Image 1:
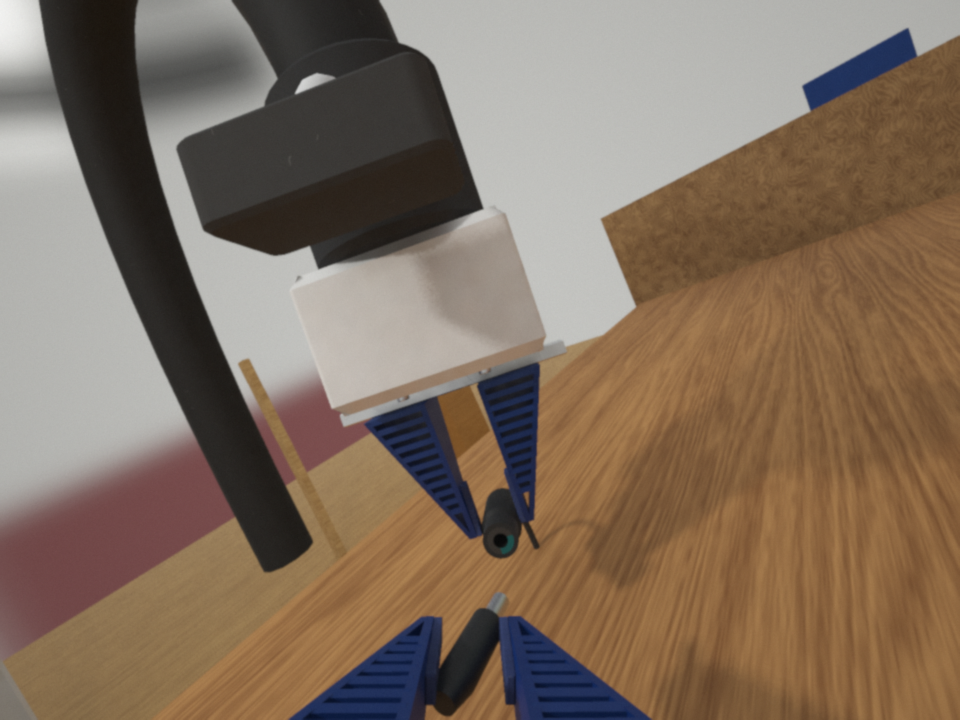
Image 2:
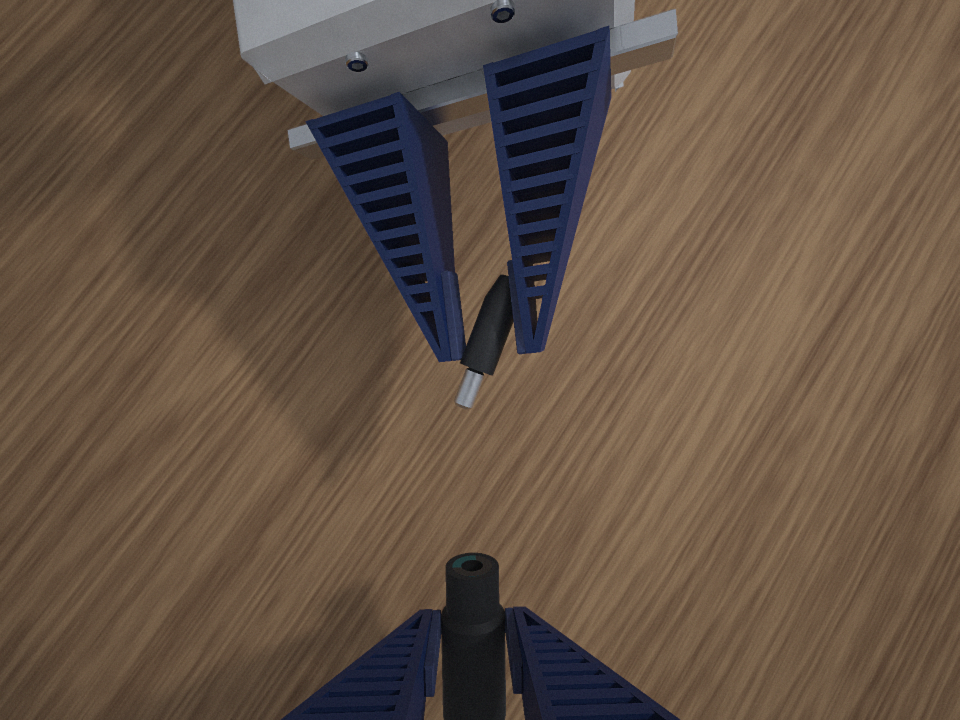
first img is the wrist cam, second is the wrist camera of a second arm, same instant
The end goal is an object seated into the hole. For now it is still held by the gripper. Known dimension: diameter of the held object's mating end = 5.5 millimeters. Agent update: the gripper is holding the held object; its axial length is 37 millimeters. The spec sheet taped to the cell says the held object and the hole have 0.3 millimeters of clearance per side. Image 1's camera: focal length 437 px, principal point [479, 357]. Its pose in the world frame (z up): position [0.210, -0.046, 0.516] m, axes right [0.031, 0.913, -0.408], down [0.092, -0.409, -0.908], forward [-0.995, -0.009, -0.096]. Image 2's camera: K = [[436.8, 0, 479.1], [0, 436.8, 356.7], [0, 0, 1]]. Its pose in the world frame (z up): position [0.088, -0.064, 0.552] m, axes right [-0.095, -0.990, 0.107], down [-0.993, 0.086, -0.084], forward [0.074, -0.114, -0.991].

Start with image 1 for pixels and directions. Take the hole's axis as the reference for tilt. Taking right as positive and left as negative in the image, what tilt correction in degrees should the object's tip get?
-19°

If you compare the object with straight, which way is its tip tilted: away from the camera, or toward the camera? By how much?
Toward the camera, 10 degrees

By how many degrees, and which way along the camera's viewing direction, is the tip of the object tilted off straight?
10° toward the camera

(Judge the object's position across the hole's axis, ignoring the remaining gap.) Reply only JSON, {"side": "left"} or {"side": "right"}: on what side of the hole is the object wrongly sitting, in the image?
{"side": "right"}

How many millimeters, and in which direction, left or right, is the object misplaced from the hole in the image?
1.8 mm, right

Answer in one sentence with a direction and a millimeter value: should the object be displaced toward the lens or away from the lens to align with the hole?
It should be displaced 1.0 mm away from the lens.

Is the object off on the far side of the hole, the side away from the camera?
No
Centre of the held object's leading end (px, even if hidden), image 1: [502, 598]
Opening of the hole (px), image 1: [500, 540]
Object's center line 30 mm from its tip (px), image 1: [457, 677]
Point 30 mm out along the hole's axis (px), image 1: [497, 577]
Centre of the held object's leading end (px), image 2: [461, 407]
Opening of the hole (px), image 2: [472, 565]
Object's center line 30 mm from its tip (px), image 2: [501, 304]
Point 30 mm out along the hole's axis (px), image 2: [470, 459]
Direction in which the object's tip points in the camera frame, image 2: [-0.36, 0.93, 0.00]
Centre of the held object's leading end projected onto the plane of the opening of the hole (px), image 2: [464, 566]
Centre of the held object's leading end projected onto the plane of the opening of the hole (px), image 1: [505, 538]
